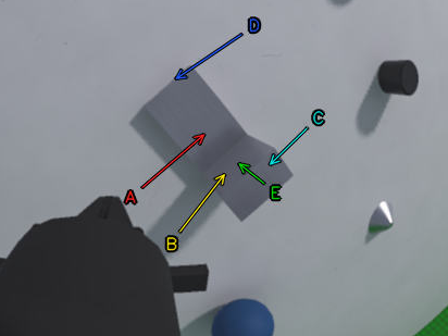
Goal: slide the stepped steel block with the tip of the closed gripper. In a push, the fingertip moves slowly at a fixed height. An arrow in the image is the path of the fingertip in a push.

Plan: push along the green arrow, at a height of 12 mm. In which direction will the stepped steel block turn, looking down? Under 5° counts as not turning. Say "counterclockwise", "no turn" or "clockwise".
no turn
